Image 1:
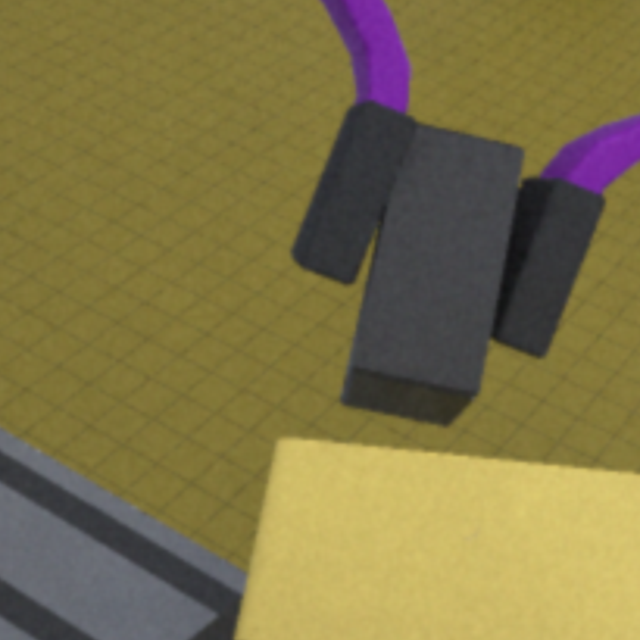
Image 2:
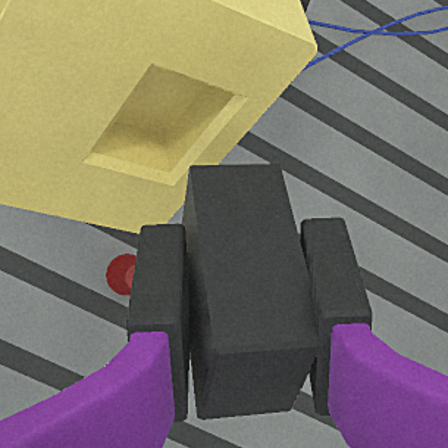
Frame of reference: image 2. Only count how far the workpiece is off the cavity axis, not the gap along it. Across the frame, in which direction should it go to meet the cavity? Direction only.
left

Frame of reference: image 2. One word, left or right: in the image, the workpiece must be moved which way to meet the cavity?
left

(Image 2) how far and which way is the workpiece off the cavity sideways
7.0 mm right

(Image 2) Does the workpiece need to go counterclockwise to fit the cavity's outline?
No

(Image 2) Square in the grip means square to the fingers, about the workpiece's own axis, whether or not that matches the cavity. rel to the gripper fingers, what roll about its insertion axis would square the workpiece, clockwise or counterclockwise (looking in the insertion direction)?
counterclockwise

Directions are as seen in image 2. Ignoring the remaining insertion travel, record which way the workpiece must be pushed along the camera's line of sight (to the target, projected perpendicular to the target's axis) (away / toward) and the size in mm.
Toward, 6.9 mm

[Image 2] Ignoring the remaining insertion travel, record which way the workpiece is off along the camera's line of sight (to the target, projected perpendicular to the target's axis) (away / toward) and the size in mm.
Away, 6.9 mm
